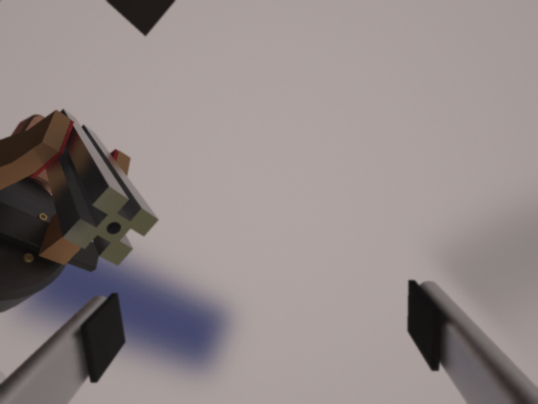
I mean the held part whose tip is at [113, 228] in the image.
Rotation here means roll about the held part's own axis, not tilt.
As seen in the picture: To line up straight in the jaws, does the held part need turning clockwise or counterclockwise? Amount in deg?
counterclockwise, 5°

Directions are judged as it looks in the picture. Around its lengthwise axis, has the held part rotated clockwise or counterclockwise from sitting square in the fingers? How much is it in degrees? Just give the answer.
clockwise, 5°
